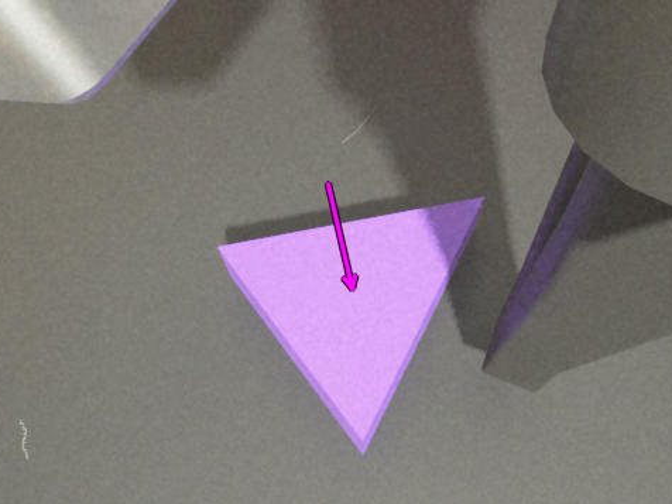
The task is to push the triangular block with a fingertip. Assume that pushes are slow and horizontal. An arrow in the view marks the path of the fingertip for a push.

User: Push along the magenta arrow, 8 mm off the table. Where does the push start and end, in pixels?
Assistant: From [328, 183] to [352, 288]

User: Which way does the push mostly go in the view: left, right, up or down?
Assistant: down

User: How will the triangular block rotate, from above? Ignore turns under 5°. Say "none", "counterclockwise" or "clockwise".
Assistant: none
